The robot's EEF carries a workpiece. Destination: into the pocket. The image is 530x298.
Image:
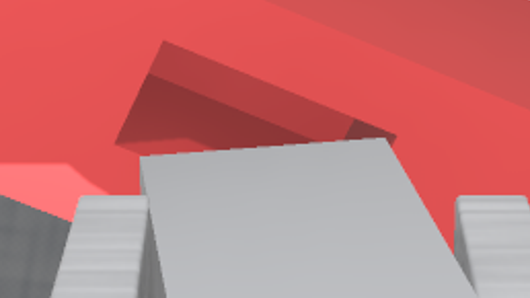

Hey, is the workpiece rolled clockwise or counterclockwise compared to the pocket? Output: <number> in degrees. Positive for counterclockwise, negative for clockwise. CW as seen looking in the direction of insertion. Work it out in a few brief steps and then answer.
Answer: Across its tip, its midline runs from (146, 206) to (378, 187)
Matched to the pocket, that would run from (155, 159) to (368, 232)
So it's rolled about 24° counterclockwise
So: 24
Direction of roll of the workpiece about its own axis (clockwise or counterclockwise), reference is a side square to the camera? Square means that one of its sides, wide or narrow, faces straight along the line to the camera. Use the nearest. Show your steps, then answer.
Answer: Across its tip, its midline runs from (146, 206) to (378, 187)
Square to the camera, that would run from (152, 240) to (372, 154)
So it's rolled about 18° clockwise
So: Clockwise
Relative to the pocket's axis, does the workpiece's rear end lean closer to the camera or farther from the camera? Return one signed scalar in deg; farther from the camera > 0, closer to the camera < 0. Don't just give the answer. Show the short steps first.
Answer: Tip at (263, 196)
10 mm back along its center line: (281, 247)
If it were straight, that would be at (262, 261)
The difference has a component of 12.9 px closer to the camera
At about 10.07 px/mm, that's 12.9 / 10.07 = 1.3 mm
Its rear end leans asin(1.3 / 10) = 7° that way, so its tip points farther from the camera
So: -7
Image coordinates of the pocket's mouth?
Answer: (255, 139)
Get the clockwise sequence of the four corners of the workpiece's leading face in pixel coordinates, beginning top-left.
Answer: (144, 159), (378, 141), (378, 233), (147, 253)
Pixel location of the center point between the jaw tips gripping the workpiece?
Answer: (302, 243)
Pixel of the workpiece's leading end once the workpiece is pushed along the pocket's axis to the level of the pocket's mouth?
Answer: (264, 142)
